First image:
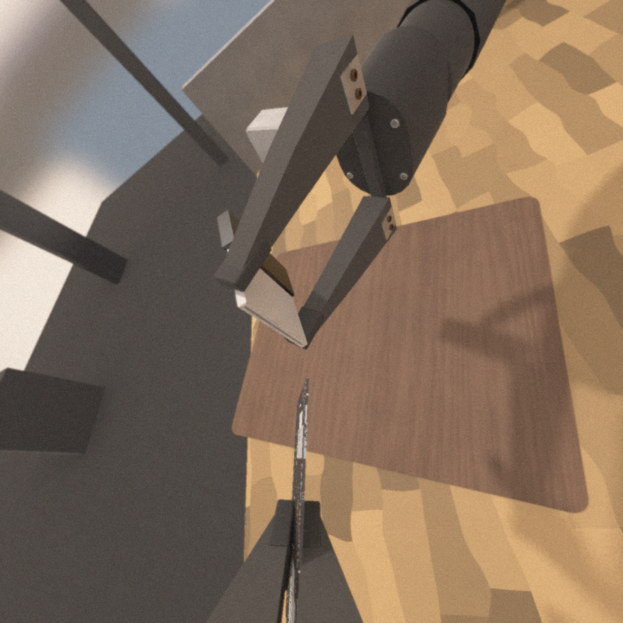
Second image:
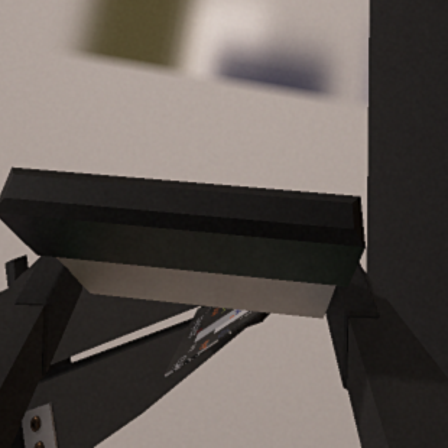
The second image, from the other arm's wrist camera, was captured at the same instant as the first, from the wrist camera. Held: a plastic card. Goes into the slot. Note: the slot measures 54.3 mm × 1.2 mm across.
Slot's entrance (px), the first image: (278,329)
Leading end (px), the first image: (302,391)
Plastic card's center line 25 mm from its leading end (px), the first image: (299,450)
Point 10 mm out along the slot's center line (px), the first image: (283,346)
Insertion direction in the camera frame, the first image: [-0.28, -0.79, 0.54]
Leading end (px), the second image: (250,319)
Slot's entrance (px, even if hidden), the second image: (205,295)
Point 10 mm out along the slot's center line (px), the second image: (208,304)
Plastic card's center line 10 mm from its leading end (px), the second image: (250,311)
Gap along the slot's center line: 30 mm
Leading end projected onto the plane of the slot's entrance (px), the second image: (247,293)
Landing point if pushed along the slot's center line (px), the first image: (286,337)
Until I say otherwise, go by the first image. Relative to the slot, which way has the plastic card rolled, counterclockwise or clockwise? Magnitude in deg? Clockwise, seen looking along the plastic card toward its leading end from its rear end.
32° clockwise
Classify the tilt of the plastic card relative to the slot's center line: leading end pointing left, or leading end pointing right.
Right
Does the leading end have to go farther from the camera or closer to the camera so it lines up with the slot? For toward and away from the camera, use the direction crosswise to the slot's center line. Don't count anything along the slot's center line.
Closer
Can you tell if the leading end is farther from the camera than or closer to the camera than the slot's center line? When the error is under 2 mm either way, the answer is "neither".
Farther
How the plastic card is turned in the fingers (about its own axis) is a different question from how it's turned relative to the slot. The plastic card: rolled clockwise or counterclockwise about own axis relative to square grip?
Clockwise
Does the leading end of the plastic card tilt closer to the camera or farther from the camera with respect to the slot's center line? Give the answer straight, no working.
Closer
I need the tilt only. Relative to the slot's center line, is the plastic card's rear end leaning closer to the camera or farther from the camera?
Farther
